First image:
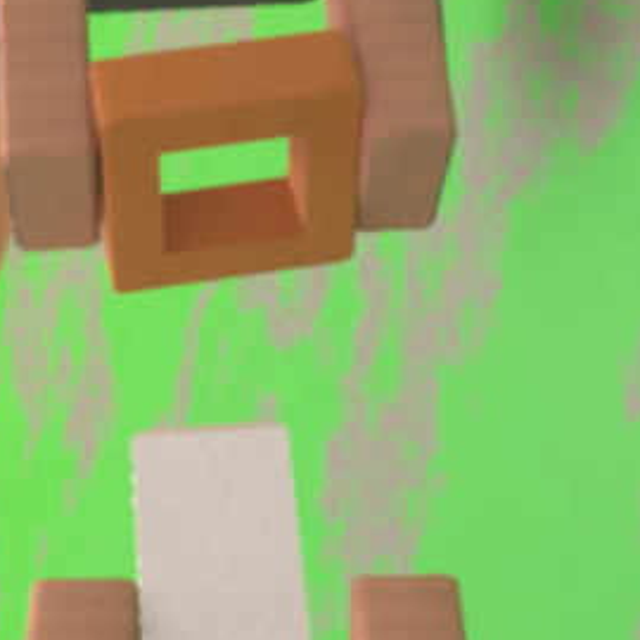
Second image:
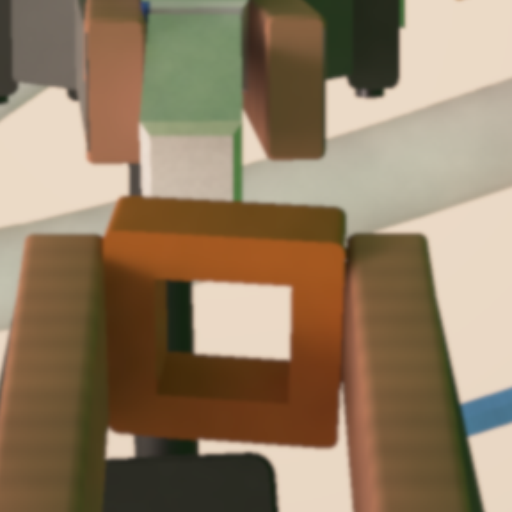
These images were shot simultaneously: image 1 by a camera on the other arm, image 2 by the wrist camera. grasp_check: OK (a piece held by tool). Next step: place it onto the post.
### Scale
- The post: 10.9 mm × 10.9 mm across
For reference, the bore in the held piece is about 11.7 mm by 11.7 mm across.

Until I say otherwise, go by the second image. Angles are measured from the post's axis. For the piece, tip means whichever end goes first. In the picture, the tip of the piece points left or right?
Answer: right

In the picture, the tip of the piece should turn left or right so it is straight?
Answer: left

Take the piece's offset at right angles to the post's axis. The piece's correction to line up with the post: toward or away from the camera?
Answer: Away

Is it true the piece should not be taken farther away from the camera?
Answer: No

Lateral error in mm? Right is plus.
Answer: 4 mm

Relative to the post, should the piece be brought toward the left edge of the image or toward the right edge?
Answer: It should be brought toward the left edge.

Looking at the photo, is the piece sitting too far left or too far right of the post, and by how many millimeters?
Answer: Too far right, 4 mm

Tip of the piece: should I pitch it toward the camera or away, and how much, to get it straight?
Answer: Toward, 8°
